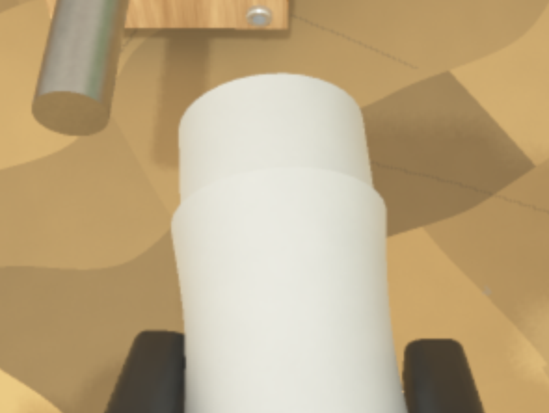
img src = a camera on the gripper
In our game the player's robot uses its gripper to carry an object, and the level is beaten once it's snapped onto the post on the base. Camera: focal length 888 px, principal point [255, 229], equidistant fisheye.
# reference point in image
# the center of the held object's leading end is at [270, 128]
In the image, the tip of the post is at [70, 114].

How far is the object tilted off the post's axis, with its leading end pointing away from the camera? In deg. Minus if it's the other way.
2
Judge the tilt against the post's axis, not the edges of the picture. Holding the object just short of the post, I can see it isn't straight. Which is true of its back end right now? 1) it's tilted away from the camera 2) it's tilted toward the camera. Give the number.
2
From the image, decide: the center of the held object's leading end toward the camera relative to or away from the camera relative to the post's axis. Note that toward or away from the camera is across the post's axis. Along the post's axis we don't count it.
toward
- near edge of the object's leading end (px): [287, 71]
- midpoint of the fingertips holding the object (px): [298, 360]
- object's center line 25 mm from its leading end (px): [288, 341]
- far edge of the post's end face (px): [71, 135]
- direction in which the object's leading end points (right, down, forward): [-0.06, -0.88, 0.47]
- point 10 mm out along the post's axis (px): [56, 189]
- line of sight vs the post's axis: 57°
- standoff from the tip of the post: 0.002 m
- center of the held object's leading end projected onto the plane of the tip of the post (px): [271, 114]
